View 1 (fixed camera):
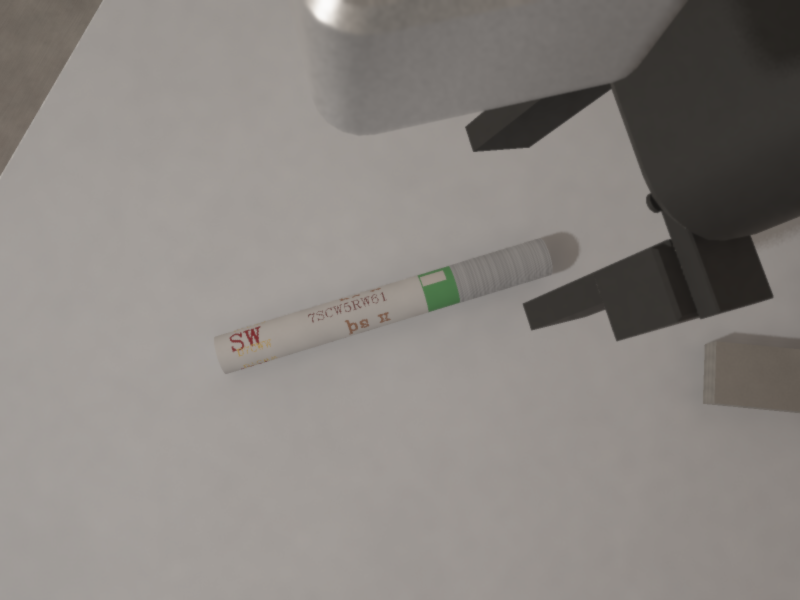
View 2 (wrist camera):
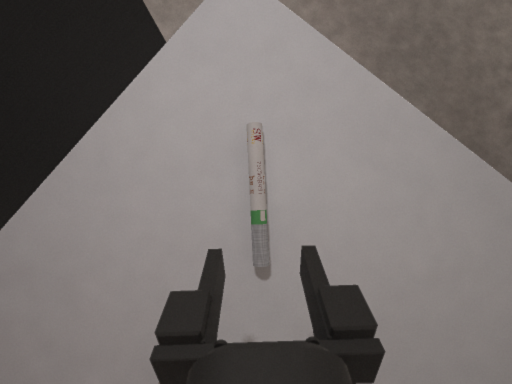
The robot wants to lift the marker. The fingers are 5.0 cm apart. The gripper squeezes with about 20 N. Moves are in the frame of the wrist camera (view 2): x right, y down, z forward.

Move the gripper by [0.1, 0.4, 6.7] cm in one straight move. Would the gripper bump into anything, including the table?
No.

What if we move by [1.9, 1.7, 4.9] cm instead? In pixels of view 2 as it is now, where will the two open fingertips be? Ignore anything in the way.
[253, 264] and [310, 262]
